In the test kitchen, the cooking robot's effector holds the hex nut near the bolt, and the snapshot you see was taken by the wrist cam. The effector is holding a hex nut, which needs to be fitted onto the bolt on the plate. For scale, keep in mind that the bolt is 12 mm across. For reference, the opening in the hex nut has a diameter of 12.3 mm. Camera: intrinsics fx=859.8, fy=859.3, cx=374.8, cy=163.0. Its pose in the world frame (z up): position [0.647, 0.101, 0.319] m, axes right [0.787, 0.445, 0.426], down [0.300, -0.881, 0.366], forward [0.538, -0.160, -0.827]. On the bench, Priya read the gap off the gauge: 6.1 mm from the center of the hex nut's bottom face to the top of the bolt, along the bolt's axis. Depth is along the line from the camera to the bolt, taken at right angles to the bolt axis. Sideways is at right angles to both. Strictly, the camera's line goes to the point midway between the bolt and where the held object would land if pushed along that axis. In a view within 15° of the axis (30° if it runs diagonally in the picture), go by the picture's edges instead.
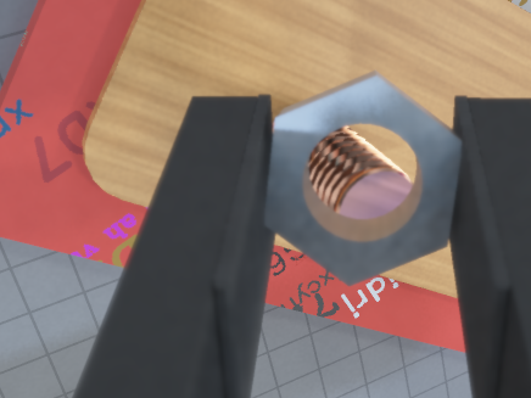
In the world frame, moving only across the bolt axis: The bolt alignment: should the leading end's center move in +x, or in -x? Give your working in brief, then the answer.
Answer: Move down in the image ≈ 2.6 mm, along [-0.33, -0.94, 0.00]
Move away from the camera ≈ 10.4 mm, along [0.94, -0.33, 0.00]
x: 2.6 × -0.33 + 10.4 × 0.94 = 8.9 mm
Answer: +x
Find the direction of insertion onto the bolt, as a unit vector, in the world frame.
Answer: [0.00, 0.00, -1.00]
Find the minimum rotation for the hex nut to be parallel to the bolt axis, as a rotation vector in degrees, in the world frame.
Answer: [1, 28, 0]
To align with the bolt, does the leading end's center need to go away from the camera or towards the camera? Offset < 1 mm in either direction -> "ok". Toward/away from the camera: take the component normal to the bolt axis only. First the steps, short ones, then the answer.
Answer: Leading end at (362, 166), bolt at (378, 211)
Gap along the axis ≈ 6.1 mm
Pushed straight on, it lands at (341, 147)
Its miss has a component of 69.8 px towards the camera
Scale that way ≈ 6.7 px/mm
Offset = 69.8 / 6.7 = 10.4 mm
Answer: Away
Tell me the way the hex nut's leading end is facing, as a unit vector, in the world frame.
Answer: [0.47, -0.02, -0.88]
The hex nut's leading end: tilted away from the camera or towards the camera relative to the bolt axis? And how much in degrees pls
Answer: 27° away
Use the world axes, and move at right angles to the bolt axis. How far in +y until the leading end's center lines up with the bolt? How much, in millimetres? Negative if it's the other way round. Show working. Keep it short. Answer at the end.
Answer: Move down in the image ≈ 2.6 mm, along [-0.33, -0.94, 0.00]
Move away from the camera ≈ 10.4 mm, along [0.94, -0.33, 0.00]
y: 2.6 × -0.94 + 10.4 × -0.33 = -5.9 mm
Answer: -5.9
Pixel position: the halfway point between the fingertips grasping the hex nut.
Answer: (362, 160)
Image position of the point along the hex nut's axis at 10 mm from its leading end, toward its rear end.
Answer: (362, 183)
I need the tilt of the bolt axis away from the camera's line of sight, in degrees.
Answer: 36
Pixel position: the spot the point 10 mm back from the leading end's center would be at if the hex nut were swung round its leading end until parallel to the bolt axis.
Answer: (402, 201)
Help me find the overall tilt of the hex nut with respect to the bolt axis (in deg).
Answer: 28
